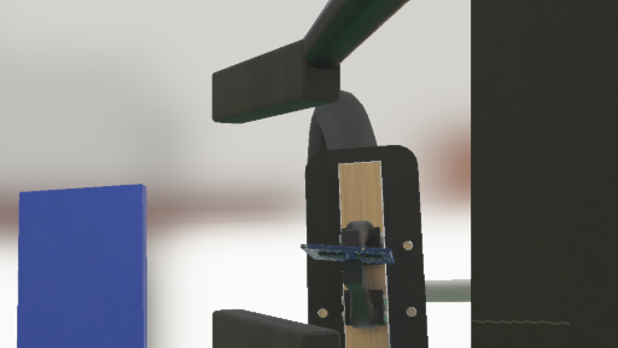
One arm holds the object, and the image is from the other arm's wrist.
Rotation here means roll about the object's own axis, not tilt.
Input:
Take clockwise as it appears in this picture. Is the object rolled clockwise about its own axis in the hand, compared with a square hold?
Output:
Yes
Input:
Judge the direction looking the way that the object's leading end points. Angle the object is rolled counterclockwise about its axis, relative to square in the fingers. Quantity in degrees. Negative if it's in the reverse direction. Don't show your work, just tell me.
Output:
6
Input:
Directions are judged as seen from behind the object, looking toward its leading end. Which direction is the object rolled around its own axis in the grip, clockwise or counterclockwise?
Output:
Counterclockwise
